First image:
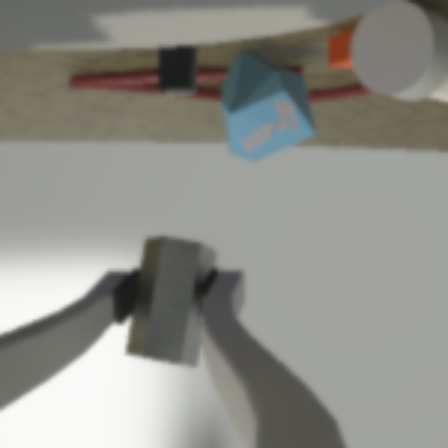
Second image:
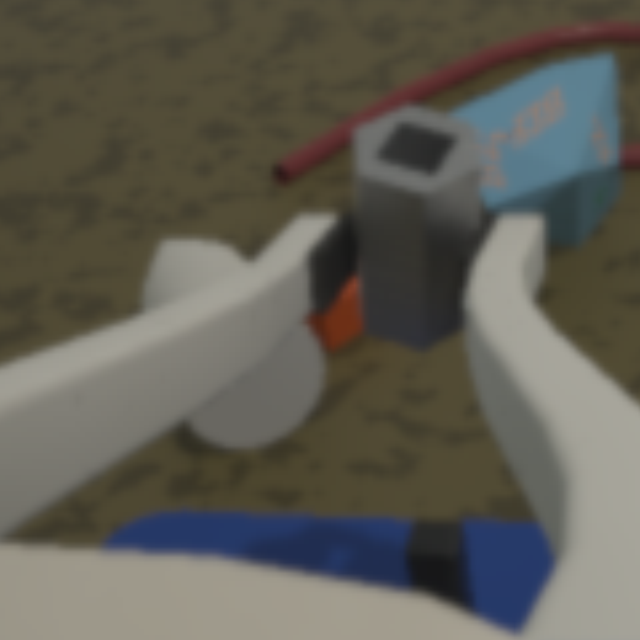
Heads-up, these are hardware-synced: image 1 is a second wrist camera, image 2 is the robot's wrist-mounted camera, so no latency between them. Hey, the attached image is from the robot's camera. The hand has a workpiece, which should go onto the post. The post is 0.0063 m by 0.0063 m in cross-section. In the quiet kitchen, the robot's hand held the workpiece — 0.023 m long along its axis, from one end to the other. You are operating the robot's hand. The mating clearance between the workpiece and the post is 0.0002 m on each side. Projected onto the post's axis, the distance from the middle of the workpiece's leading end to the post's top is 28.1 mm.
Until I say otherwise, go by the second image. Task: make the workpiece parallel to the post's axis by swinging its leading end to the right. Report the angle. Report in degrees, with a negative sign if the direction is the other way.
5

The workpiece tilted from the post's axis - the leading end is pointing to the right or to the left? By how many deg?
Left, 5°

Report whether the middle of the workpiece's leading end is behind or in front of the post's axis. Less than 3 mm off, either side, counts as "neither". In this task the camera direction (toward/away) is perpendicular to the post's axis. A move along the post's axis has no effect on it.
Behind

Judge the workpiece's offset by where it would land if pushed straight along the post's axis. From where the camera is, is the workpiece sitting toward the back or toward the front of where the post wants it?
back

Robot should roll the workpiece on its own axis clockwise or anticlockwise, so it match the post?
anticlockwise

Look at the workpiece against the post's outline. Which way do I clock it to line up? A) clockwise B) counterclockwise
B

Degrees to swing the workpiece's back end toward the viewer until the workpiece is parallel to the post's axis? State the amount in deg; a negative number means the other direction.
-15

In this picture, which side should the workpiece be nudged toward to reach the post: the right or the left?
It should be nudged toward the left.

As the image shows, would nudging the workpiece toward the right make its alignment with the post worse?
Yes
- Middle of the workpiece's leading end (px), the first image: [181, 243]
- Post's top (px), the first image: [177, 93]
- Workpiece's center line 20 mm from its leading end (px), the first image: [163, 347]
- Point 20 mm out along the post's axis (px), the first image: [177, 200]
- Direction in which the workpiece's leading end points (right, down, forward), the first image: [0.15, -0.98, 0.16]
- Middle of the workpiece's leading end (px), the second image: [415, 307]
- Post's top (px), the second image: [433, 533]
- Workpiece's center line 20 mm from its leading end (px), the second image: [416, 168]
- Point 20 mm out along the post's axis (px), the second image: [413, 394]
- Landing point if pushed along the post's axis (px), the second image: [442, 506]
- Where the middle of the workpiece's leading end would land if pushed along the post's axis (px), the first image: [181, 97]
